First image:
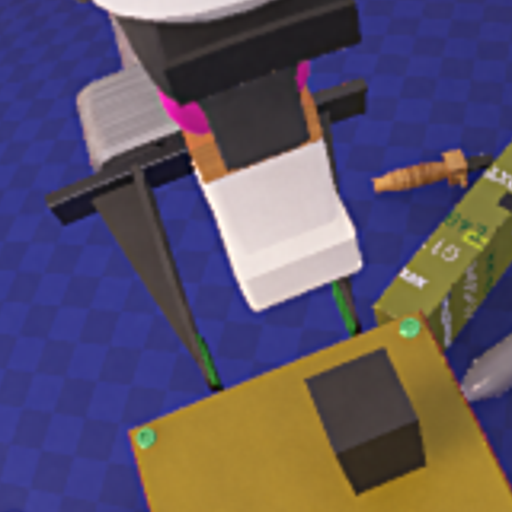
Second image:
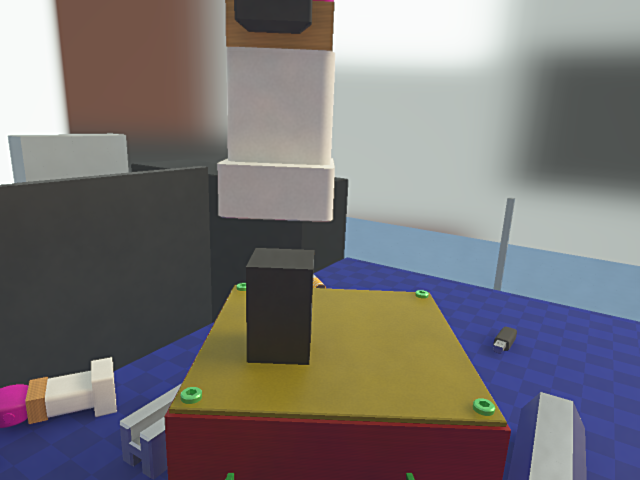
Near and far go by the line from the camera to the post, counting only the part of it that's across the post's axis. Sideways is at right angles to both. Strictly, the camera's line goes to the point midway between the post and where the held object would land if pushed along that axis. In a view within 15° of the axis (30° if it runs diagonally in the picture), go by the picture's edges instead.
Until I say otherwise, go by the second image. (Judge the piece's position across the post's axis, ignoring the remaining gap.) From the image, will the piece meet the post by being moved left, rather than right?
No

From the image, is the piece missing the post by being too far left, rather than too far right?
Yes

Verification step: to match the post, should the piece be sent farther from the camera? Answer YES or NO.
YES

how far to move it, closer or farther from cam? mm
farther, 34 mm
